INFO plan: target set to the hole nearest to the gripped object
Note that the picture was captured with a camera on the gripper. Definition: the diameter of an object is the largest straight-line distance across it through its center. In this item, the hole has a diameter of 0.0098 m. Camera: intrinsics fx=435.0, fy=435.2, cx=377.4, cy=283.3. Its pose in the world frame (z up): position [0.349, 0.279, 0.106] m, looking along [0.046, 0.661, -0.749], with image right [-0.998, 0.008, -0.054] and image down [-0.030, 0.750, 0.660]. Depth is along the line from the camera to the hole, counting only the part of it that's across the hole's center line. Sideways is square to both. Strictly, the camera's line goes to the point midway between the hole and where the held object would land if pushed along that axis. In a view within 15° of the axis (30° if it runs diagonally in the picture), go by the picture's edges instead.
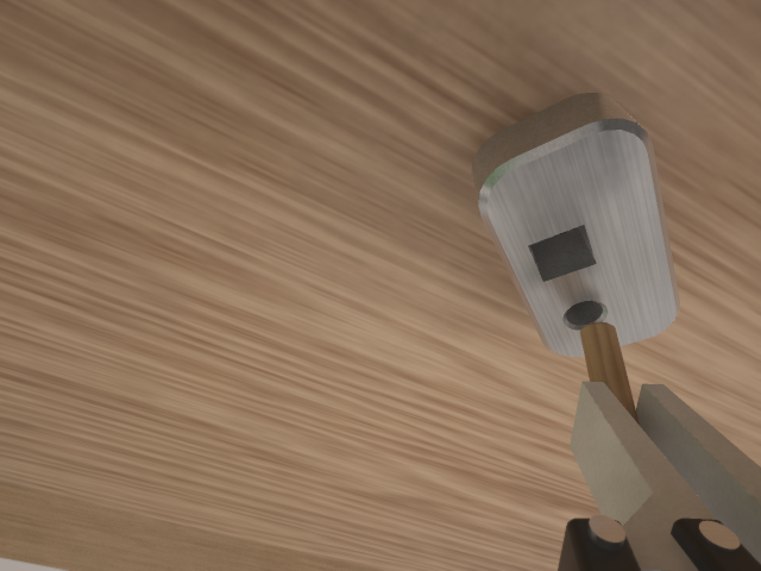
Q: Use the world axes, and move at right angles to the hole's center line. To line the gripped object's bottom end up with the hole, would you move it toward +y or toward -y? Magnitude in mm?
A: +y, 0.4 mm
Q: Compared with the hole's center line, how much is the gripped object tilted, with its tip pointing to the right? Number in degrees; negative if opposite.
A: 9
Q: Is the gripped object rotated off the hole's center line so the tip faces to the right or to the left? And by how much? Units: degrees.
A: Right, 9 degrees
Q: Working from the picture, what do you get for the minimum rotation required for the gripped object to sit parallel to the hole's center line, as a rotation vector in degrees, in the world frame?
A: [18, 0, 0]
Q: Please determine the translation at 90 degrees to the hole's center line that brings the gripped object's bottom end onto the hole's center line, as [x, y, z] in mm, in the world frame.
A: [1.6, 0.4, 0.0]
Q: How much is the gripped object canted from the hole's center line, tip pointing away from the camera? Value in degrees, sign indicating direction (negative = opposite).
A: -16
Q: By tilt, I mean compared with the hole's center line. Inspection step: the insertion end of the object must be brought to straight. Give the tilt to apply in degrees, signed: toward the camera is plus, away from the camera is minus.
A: -16°
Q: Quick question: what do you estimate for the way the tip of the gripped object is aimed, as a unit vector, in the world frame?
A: [0.00, -0.31, -0.95]
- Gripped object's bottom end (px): [596, 327]
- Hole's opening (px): [585, 315]
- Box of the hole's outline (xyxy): [566, 303, 603, 327]
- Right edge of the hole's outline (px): [603, 309]
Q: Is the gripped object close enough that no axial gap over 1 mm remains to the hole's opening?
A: No
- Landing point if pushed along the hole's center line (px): [591, 315]
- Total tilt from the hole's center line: 18 degrees
